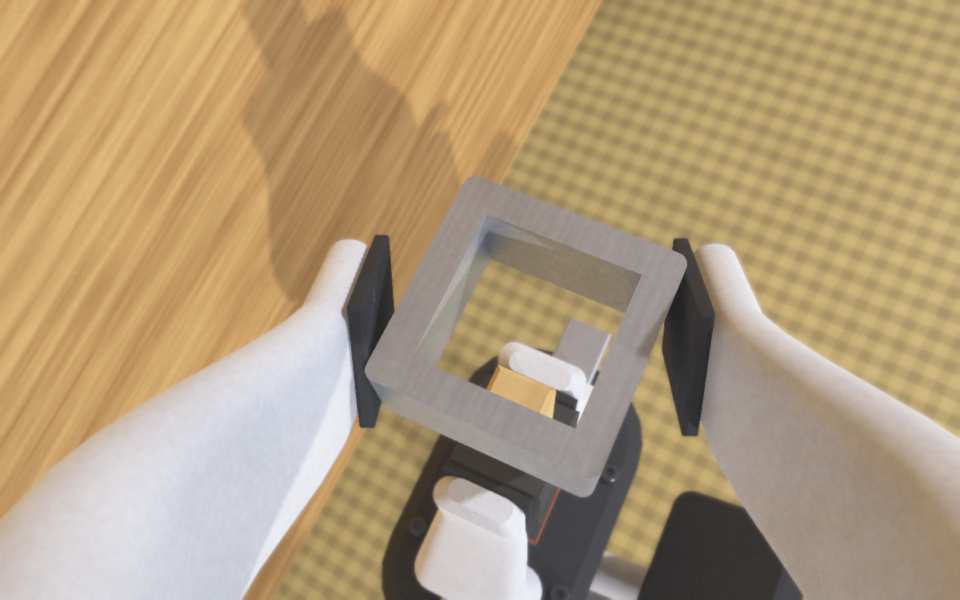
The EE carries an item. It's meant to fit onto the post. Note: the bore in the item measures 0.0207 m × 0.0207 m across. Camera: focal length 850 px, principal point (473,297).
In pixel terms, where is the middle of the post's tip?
(513,403)
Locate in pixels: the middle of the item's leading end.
(527,351)
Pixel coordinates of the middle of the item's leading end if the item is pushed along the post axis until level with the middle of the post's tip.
(526,400)
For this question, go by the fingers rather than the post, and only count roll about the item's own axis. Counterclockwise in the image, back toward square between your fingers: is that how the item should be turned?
Yes
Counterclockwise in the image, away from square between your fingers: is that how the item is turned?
No
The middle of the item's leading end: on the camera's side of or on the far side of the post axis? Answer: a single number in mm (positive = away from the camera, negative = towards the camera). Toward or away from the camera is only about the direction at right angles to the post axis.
0.6
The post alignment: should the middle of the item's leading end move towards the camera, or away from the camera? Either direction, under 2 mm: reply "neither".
neither
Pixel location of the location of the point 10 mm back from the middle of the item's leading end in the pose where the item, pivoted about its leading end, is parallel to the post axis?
(528,325)
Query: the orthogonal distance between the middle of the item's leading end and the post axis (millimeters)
2.2
